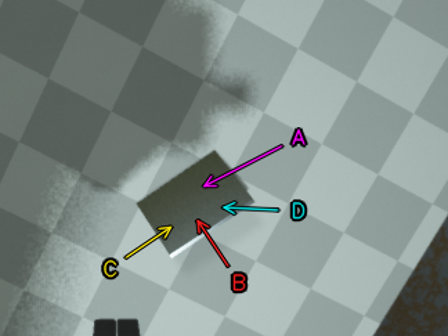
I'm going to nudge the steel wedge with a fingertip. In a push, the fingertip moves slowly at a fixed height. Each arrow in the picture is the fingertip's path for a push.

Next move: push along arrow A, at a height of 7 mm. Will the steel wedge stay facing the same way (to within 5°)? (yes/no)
no
